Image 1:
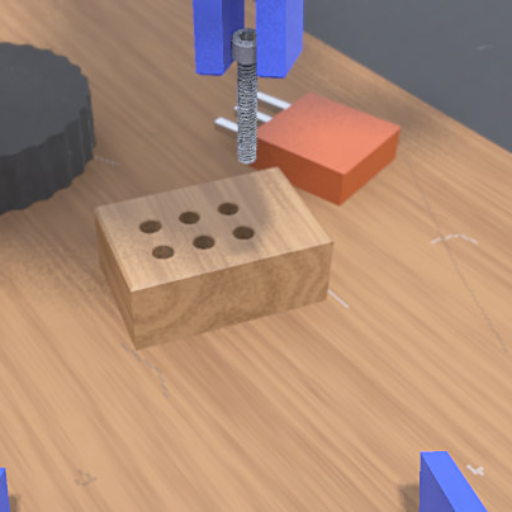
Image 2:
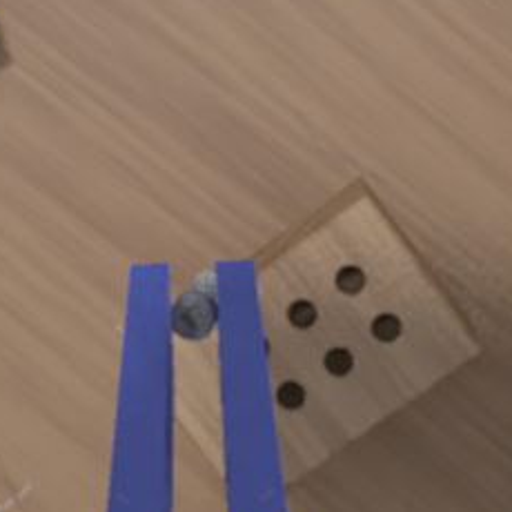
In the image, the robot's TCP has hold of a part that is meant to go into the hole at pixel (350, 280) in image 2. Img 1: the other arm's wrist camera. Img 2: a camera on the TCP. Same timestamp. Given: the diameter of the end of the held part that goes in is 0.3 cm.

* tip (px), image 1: [246, 157]
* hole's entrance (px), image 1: [163, 251]
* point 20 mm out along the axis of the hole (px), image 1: [158, 161]
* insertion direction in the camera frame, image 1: [0.01, 0.73, 0.69]
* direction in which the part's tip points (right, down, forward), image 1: [0.04, 0.66, 0.75]
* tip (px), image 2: [208, 283]
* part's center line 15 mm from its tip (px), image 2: [197, 306]
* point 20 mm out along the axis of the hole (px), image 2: [356, 323]
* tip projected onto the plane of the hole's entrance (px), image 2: [223, 229]
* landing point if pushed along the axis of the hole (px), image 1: [242, 291]

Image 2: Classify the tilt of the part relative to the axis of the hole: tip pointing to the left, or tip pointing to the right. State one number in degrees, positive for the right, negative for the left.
0

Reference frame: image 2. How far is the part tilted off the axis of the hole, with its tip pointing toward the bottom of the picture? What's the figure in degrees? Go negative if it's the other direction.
5

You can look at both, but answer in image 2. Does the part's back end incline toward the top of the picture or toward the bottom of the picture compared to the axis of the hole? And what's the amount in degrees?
5 degrees up

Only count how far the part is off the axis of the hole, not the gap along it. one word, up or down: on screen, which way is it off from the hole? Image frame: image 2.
up

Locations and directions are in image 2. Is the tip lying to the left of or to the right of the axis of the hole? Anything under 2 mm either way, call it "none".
left

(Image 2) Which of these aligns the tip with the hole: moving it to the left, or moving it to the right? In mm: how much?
17.3 mm right

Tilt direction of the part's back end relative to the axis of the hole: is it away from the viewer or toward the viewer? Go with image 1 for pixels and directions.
toward

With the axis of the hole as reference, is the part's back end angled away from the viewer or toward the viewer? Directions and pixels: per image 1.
toward
